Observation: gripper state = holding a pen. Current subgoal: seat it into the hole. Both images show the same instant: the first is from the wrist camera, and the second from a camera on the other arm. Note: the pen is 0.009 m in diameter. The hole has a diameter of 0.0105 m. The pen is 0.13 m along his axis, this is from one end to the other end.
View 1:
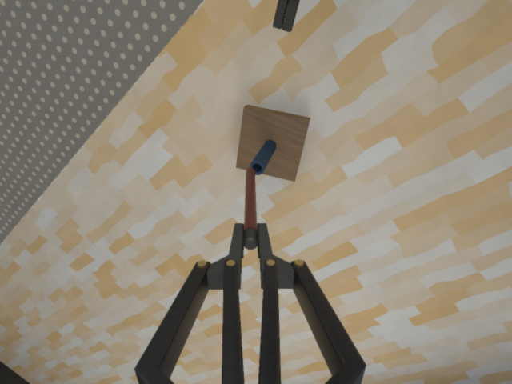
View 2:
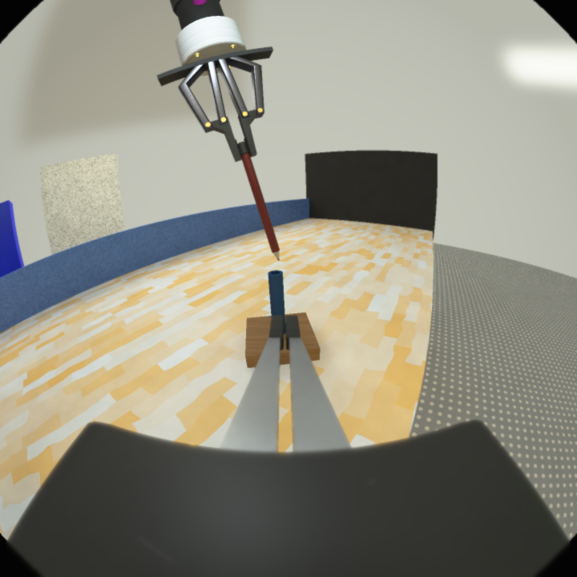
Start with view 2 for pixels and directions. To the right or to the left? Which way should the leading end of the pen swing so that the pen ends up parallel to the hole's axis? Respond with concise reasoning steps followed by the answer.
Leading end at (279, 260)
50 mm back along its center line: (264, 216)
If it were straight, that would be at (276, 214)
The difference has a component of 11.7 px to the left
At about 0.99 px/mm, that's 11.7 / 0.99 = 11.8 mm
Its rear end leans asin(11.8 / 50) = 14° that way, so its leading end points to the right
Final answer: left
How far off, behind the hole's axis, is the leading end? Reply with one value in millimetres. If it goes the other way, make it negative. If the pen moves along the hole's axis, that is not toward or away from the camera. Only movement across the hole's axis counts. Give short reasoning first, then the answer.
View 2: leading end at (279, 260), hole at (275, 272)
View 1: leading end at (250, 167), hole at (256, 168)
Let g be the gap along the axis, d the offset away from view 2's camera, and s the offset to the right in view 2
s ≈ 4.8 mm
In view 2 it looks 12.5 mm out along the axis: 0.94 g + 0.34 d = 12.5
In view 1 it looks 2.7 mm out along the axis: 0.43 g + 0.87 d + 0.25 s = 2.7
Solving: g = 15.4 mm, d = -5.9 mm
Final answer: -5.9
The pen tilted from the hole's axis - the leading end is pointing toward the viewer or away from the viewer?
away
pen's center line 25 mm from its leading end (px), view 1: (250, 176)
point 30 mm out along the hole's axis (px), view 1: (250, 179)
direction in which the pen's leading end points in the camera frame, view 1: [-0.02, -0.45, 0.89]
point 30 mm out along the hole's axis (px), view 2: (273, 246)
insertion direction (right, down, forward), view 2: [0.04, 0.91, 0.40]
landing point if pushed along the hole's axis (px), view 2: (279, 274)
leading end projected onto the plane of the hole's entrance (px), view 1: (253, 161)
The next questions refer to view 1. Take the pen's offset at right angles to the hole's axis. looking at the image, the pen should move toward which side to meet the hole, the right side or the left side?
the right side
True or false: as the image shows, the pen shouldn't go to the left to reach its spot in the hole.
True
